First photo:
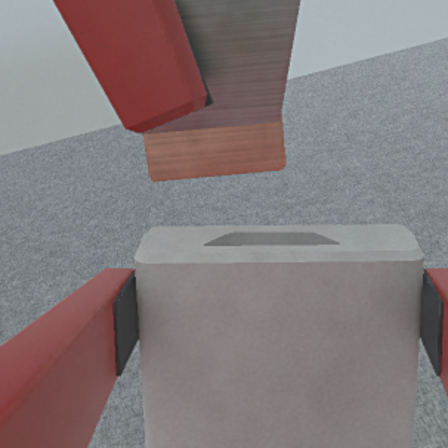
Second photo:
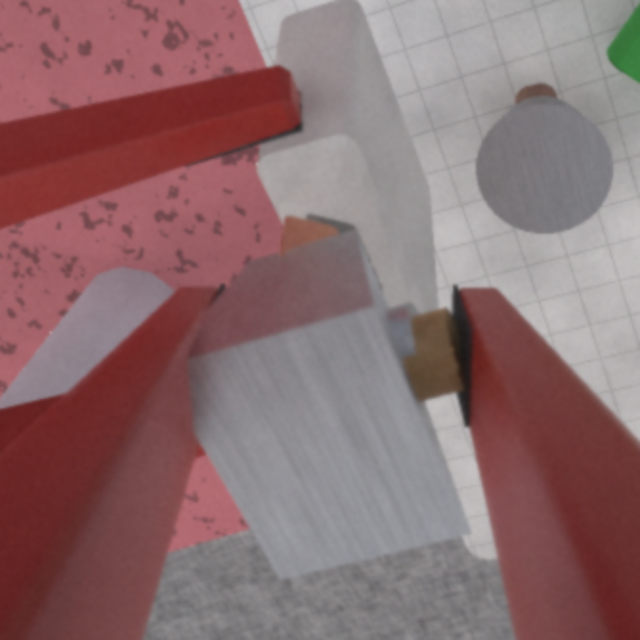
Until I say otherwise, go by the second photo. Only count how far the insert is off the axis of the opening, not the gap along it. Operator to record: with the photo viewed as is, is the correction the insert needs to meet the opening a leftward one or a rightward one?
Rightward
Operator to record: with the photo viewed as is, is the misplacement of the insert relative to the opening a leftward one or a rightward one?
Leftward
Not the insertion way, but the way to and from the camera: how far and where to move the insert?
9 mm farther from the camera
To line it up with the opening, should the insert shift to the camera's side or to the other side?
the other side
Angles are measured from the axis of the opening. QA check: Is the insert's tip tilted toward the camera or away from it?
The tip is tilted 5° away from the camera.
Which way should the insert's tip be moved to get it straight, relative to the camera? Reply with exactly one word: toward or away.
toward
